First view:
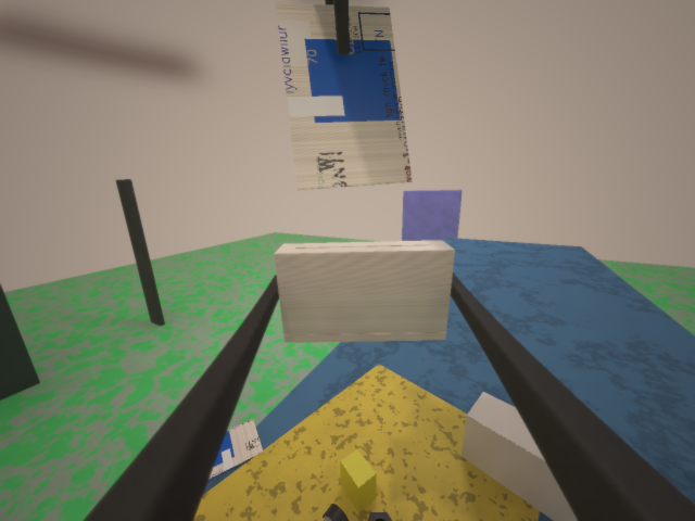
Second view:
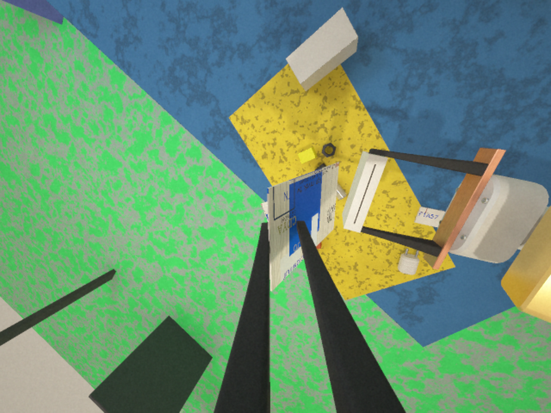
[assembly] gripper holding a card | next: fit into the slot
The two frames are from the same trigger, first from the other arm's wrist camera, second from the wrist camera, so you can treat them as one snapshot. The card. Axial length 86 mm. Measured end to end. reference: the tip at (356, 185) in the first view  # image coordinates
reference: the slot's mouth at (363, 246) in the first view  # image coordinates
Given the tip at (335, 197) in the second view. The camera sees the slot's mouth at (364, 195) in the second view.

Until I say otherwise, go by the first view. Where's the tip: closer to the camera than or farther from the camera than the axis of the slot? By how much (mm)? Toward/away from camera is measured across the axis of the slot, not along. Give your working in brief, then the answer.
The first view: tip at (356, 185), slot at (363, 246)
The second view: tip at (335, 197), slot at (364, 195)
Let g be the gap along the axis, d the offset away from the first view's camera, and s the offset to the right in the first view
s ≈ -2.4 mm
In the first view it looks 28.0 mm out along the axis: 0.96 g + 0.26 d = 28.0
In the second view it looks -7.9 mm out along the axis: 0.29 g - 0.67 d - 0.69 s = -7.9
Solving: g = 22.6 mm, d = 24.1 mm
So: 24.1 mm farther
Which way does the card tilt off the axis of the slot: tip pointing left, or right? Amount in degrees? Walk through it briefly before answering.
Tip at (356, 185)
50 mm back along its center line: (343, 80)
If it were straight, that would be at (354, 56)
The difference has a component of 12.9 px left
At about 2.31 px/mm, that's 12.9 / 2.31 = 5.6 mm
Its rear end leans asin(5.6 / 50) = 6° that way, so its tip points right
So: 6° right
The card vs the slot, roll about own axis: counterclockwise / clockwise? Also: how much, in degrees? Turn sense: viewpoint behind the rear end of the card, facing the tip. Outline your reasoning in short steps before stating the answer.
Across its tip, its midline runs from (300, 190) to (409, 182)
Matched to the slot, that would run from (301, 193) to (412, 178)
So it's rolled about 11° counterclockwise
So: 11° counterclockwise
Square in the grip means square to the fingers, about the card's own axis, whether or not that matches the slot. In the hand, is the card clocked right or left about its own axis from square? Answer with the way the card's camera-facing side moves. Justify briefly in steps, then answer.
Across its tip, its midline runs from (300, 190) to (409, 182)
Square in the fingers, that would run from (300, 189) to (408, 182)
So it's rolled about 2° left
So: left
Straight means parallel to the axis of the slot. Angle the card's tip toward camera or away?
away
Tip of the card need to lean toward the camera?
No
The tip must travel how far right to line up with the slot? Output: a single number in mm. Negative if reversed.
+2.4
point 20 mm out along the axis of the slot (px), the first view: (362, 195)
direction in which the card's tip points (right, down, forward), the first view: [0.12, 0.99, -0.03]
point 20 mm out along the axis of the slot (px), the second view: (367, 202)
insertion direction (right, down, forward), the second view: [0.26, -0.30, 0.92]
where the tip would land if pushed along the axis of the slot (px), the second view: (335, 190)
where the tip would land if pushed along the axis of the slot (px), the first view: (357, 233)
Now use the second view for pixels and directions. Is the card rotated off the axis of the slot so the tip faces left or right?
right
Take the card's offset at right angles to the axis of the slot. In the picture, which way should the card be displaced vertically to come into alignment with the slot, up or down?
Down
